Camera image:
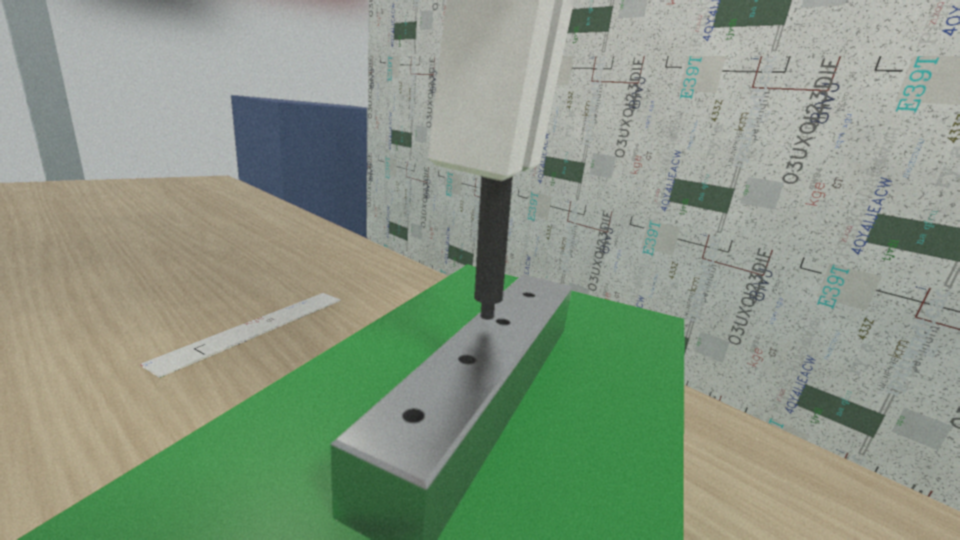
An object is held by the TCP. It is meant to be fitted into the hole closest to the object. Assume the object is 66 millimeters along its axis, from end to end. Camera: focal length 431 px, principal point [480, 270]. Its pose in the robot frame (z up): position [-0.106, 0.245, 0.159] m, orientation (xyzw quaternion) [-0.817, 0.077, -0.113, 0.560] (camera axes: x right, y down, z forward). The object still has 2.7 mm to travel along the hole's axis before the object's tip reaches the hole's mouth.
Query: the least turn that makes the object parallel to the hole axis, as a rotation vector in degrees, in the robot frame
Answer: [1, 2, 0]
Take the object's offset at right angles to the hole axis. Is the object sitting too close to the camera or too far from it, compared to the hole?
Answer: Too close
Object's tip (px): [487, 317]
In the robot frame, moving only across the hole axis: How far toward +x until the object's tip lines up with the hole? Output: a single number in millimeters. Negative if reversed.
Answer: +5
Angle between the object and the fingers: 6°
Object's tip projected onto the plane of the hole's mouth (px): [486, 326]
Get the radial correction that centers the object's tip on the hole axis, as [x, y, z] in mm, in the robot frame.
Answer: [5.2, 2.2, 0.0]
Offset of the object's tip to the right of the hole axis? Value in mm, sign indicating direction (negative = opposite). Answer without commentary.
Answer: -4
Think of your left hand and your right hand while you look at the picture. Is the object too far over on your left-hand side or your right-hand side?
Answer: It's too far over on the left-hand side.
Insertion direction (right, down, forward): [-0.10, 0.93, 0.35]
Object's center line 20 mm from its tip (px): [492, 240]
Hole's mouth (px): [503, 321]
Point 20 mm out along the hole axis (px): [512, 249]
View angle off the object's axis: 64°
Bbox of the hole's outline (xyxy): [495, 318, 510, 325]
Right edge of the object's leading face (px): [494, 317]
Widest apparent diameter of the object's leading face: 14 px
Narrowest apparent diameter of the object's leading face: 6 px
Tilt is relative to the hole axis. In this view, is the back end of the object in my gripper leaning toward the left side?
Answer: Yes
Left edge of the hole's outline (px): [495, 320]
